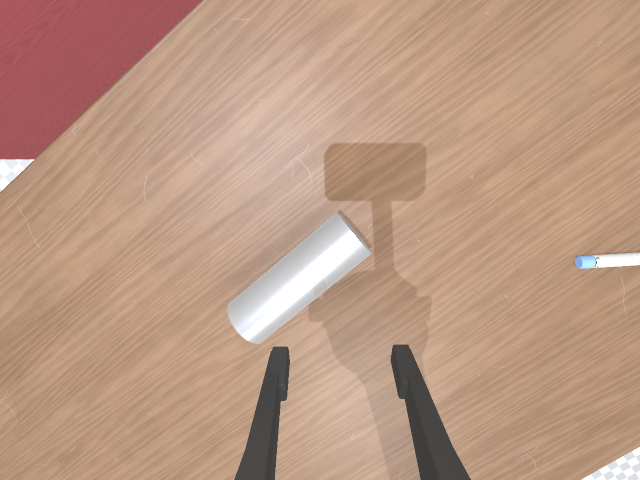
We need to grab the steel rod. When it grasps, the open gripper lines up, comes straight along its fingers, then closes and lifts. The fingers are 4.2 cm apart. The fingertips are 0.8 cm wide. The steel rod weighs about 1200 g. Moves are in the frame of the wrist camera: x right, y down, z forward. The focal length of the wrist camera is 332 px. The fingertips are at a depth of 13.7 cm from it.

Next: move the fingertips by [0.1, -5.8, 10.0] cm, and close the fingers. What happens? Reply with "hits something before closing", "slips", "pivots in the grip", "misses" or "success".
slips

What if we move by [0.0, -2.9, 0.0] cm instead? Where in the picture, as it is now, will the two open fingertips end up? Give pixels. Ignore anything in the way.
[289, 282] and [391, 281]

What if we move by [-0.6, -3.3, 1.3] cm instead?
[278, 270] and [371, 268]

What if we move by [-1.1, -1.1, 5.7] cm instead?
[278, 302] and [350, 301]

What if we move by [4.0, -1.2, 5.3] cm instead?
[368, 301] and [442, 299]
